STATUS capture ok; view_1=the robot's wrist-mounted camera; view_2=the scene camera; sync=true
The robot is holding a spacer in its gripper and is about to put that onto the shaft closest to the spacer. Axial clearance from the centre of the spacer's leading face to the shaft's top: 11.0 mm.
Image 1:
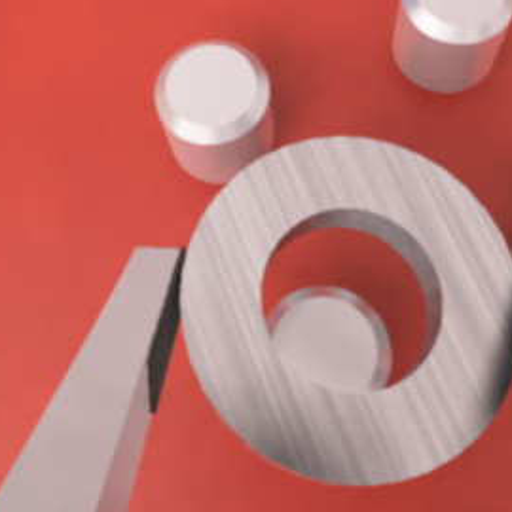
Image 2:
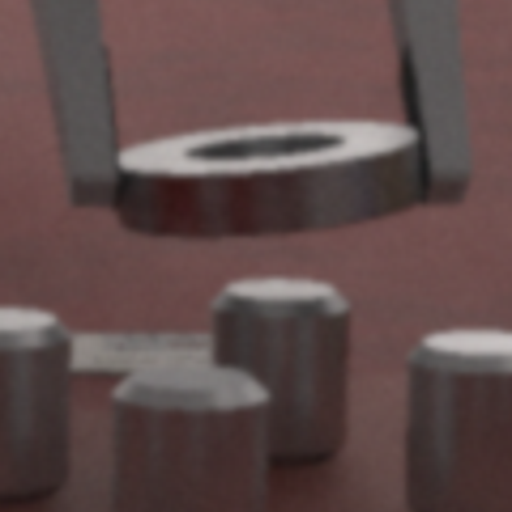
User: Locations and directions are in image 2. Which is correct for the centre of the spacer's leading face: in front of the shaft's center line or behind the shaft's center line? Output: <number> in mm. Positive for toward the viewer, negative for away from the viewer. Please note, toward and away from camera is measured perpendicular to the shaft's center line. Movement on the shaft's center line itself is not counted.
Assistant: +3.5
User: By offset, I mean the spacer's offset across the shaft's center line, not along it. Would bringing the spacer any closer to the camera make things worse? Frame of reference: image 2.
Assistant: Yes
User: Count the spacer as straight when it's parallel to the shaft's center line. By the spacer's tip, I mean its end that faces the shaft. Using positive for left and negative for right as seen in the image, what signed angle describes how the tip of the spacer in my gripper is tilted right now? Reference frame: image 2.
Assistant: -5.8°
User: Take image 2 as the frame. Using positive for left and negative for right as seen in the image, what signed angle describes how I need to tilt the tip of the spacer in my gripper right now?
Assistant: 5.8°
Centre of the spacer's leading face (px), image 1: [342, 310]
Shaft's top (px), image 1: [324, 350]
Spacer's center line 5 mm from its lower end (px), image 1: [347, 302]
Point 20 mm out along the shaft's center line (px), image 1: [326, 321]
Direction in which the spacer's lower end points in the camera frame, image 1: [-0.02, 0.42, 0.91]
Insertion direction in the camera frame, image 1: [0.08, 0.44, 0.89]
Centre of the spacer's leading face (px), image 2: [271, 211]
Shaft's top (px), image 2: [280, 289]
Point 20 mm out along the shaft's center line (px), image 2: [283, 139]
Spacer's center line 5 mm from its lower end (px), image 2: [267, 173]
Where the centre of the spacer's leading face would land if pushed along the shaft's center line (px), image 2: [269, 294]
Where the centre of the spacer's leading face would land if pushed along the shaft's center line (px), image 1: [339, 326]
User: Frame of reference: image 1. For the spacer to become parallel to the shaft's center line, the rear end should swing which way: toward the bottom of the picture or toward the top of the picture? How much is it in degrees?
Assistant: Up, 1.4°
